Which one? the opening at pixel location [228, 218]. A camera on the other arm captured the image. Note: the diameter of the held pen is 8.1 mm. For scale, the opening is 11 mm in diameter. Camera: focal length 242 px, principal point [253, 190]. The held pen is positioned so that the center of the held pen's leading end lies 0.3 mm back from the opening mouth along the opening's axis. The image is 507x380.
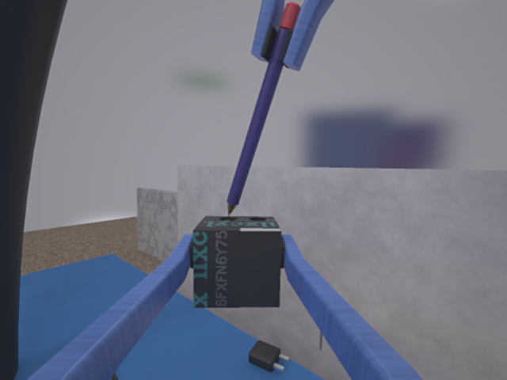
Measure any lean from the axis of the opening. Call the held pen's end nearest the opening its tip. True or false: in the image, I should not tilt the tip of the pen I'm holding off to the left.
True

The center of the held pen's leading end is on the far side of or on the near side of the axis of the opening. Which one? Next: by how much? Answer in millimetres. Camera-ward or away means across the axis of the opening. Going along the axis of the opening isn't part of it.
Unclear from this view: somewhere between 5.0 mm to the far side and 18.0 mm to the far side. A closer look or another angle would help.

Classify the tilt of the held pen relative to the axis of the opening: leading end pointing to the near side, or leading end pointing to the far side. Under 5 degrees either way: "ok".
far side

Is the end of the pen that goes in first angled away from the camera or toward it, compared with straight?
away

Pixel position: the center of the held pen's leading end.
[228, 216]

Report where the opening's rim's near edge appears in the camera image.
[228, 220]

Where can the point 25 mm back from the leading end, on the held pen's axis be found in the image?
[239, 181]

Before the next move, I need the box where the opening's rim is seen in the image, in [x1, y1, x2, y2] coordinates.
[219, 217, 237, 220]

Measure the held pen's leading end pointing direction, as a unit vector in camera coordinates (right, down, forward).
[-0.30, 0.90, 0.32]

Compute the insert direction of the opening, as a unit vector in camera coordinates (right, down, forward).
[-0.02, 1.00, 0.09]

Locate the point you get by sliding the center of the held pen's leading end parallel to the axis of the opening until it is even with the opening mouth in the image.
[228, 216]

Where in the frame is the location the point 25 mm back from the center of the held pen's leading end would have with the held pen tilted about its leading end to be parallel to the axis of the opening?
[228, 177]

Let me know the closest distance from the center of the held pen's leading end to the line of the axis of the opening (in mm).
7.3 mm
